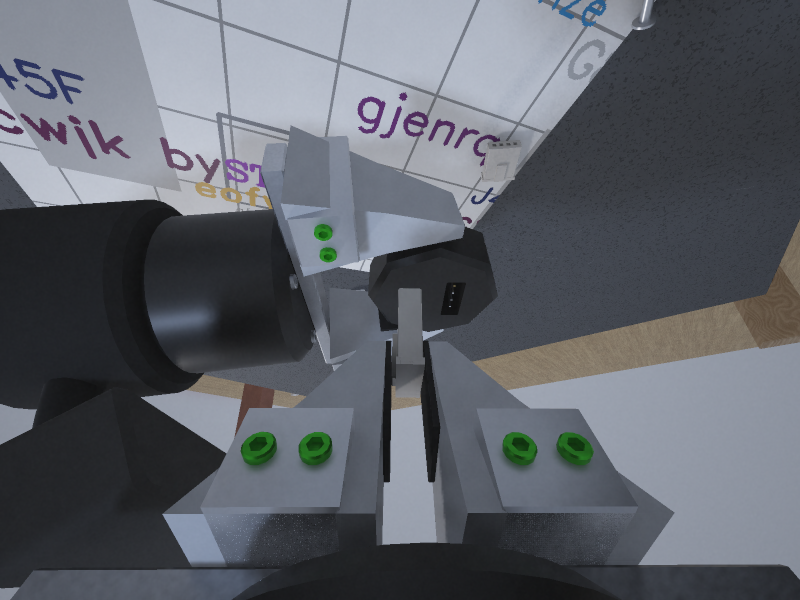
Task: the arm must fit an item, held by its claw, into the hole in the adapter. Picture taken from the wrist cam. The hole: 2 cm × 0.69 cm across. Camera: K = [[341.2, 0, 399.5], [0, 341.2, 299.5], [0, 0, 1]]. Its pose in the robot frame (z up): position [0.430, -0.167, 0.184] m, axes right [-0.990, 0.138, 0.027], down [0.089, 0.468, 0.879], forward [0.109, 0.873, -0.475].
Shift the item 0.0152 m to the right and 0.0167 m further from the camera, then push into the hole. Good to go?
Yes. It's already straight, so go ahead.
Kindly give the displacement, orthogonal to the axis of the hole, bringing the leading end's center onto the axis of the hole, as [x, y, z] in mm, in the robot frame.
[-14.9, 16.7, 2.8]
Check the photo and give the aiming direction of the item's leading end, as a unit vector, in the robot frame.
[-0.02, 0.17, -0.99]
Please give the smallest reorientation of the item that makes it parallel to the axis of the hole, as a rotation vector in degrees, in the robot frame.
[0, -1, 0]
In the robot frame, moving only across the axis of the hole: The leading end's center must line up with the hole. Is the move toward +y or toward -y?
+y
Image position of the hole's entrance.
[452, 299]
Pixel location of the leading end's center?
[408, 307]
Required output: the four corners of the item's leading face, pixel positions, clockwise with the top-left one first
[398, 287], [421, 287], [417, 325], [397, 324]
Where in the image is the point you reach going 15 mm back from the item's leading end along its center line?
[408, 349]
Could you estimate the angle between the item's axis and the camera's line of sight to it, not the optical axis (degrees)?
53.4 degrees
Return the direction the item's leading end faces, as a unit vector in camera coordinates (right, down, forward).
[0.01, -0.79, 0.61]
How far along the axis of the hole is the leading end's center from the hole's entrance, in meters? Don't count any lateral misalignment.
0.0145 m
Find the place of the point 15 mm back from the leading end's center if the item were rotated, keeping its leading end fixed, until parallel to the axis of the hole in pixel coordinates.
[409, 349]
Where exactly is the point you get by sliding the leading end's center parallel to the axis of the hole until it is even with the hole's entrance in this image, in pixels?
[407, 273]
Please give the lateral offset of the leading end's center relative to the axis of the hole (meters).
0.0226 m
